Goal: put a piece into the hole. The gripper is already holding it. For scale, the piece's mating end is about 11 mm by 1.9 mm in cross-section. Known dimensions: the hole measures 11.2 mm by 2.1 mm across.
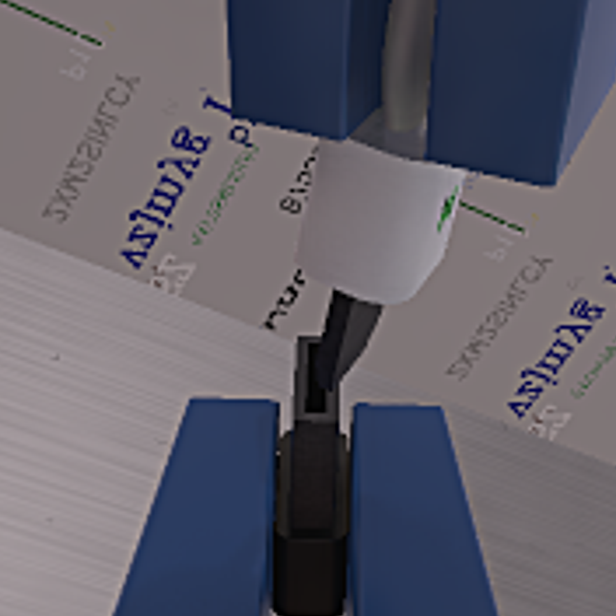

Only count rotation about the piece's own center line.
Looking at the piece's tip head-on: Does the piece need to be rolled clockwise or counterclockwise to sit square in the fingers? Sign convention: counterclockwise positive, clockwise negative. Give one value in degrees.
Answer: 0
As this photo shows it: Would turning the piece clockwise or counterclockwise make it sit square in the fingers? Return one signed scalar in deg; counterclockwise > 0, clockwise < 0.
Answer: 0
